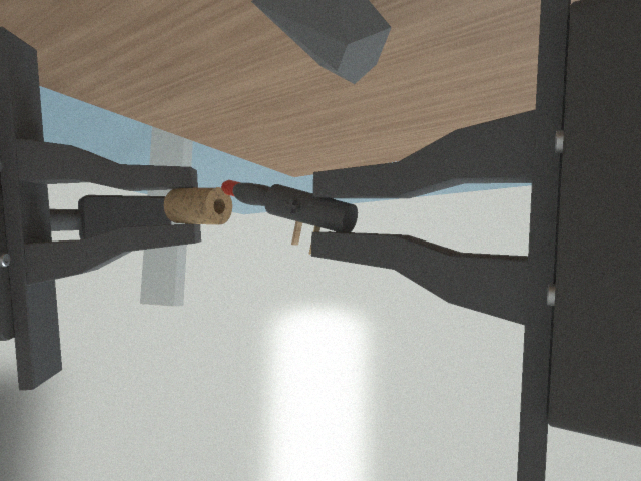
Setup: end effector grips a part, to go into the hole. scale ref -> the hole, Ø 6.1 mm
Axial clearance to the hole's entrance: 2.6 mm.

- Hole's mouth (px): [219, 206]
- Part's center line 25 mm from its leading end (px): [276, 200]
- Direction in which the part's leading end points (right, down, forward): [-0.83, -0.25, 0.49]
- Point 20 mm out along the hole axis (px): [260, 206]
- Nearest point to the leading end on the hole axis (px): [224, 206]
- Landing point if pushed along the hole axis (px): [220, 186]
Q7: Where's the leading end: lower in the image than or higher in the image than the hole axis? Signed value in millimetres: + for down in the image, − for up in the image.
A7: -7.5
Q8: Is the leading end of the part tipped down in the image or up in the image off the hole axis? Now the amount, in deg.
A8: 12° up
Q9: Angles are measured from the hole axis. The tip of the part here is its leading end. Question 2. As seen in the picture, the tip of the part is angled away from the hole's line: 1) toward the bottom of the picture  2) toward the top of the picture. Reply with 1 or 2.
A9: 2
